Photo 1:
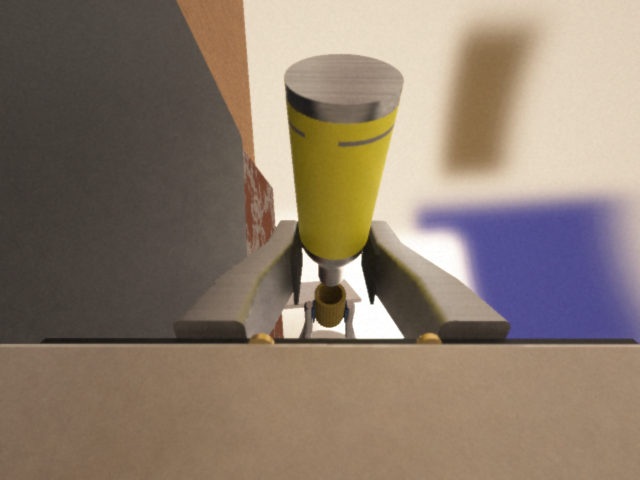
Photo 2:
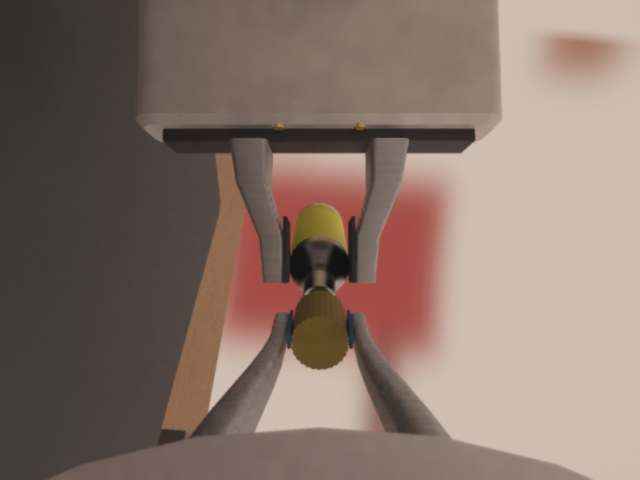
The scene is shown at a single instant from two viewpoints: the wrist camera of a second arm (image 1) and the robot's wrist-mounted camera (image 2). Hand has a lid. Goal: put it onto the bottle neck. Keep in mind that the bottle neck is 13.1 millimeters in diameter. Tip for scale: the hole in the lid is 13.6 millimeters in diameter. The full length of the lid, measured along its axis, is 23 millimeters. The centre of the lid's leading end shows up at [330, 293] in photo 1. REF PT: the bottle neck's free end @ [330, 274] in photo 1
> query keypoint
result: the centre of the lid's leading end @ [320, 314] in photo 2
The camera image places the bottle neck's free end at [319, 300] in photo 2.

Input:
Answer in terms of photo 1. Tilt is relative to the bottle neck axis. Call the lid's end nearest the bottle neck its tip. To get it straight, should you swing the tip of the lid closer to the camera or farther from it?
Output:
closer

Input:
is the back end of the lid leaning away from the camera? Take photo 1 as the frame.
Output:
no
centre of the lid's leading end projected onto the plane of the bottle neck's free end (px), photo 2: [319, 293]
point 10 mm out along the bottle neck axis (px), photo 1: [330, 284]
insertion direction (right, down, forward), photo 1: [0.01, -0.61, -0.79]
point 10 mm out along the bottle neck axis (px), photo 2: [319, 313]

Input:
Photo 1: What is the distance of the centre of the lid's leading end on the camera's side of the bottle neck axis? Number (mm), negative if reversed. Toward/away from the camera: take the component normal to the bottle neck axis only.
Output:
2.9
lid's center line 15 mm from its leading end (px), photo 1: [329, 307]
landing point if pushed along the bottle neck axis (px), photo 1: [331, 280]
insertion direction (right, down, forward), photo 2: [0.00, -0.34, 0.94]
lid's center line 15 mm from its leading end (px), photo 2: [320, 331]
